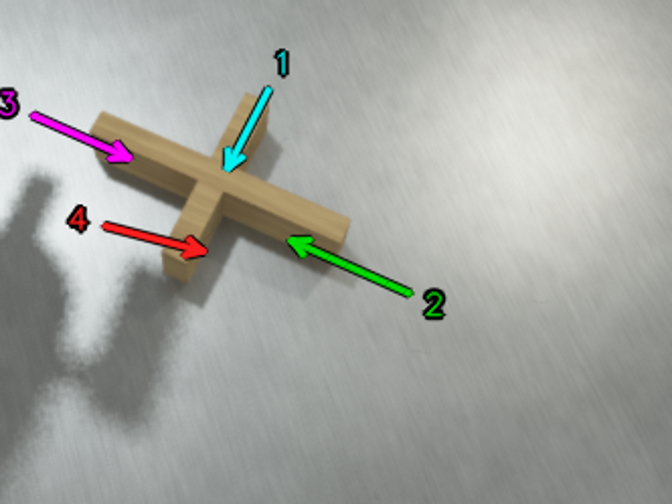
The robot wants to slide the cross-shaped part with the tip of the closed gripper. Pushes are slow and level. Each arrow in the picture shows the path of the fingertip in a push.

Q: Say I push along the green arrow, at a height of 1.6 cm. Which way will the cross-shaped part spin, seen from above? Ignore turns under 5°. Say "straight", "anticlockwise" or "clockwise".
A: straight
